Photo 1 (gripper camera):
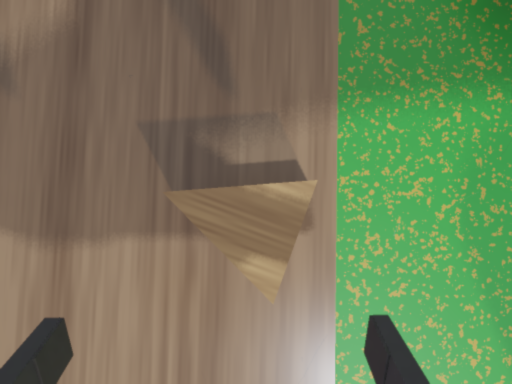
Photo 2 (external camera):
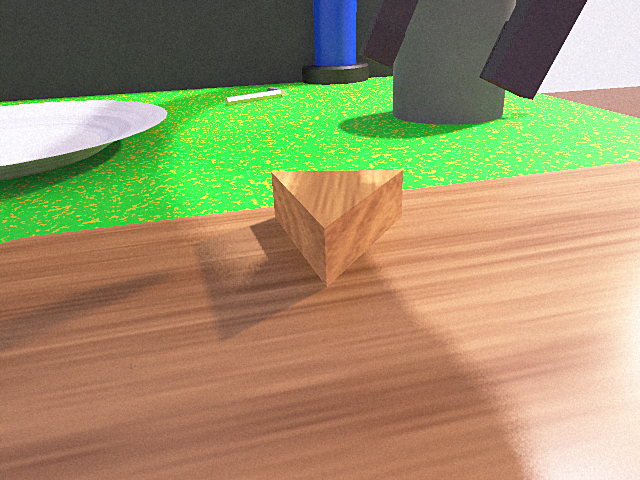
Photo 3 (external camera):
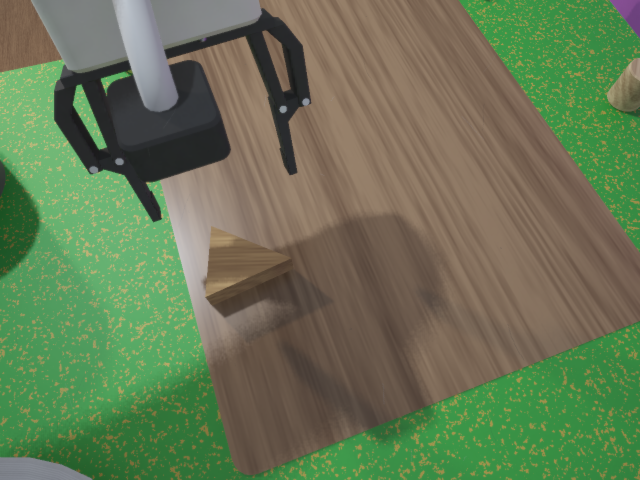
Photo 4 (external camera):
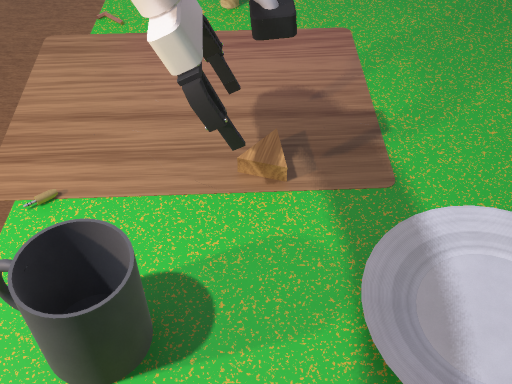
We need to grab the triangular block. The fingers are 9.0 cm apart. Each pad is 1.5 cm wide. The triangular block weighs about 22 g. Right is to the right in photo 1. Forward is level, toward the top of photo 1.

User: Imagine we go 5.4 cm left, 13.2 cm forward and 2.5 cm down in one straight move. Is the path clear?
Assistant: Yes.
